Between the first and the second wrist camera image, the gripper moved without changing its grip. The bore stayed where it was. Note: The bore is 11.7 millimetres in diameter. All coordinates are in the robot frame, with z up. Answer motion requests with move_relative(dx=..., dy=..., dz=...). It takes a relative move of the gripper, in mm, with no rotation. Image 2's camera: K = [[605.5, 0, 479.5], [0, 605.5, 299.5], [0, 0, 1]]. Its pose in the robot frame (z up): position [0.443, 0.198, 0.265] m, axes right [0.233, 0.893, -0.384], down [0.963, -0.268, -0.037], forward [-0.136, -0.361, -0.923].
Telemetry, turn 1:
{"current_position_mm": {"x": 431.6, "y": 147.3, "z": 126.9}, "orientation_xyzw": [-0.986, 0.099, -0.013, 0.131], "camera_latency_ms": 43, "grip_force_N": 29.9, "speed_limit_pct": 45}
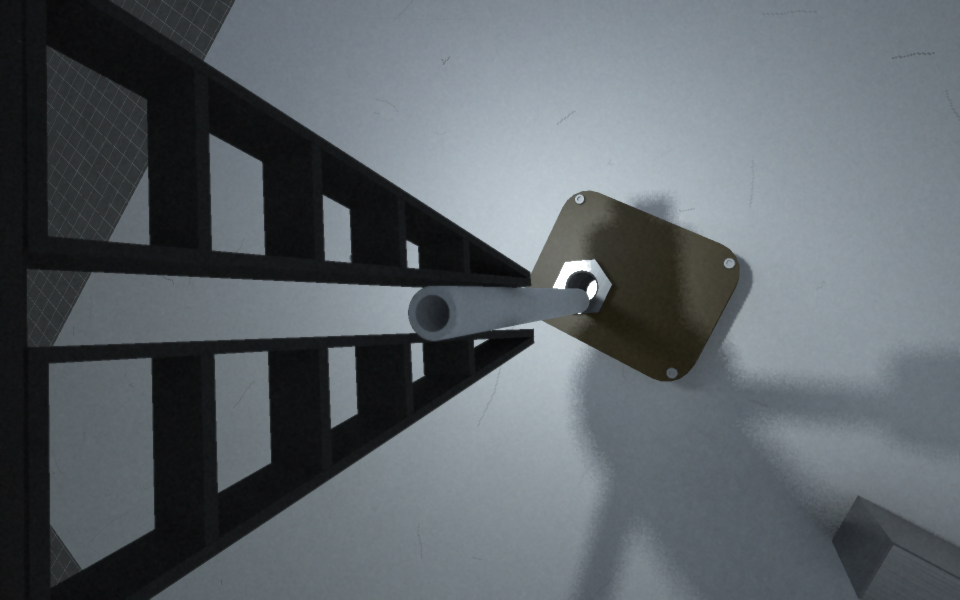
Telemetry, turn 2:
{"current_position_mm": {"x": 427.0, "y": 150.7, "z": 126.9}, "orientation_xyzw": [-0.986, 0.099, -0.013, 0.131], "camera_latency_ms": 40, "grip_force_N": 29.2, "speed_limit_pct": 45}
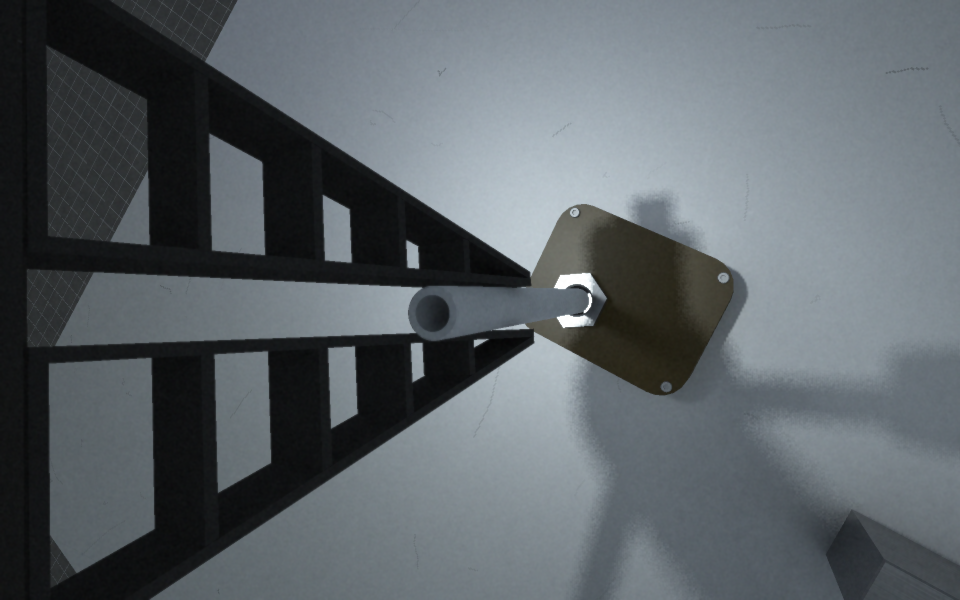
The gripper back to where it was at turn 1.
move_relative(dx=4.6, dy=-3.4, dz=0.0)
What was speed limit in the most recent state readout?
45%
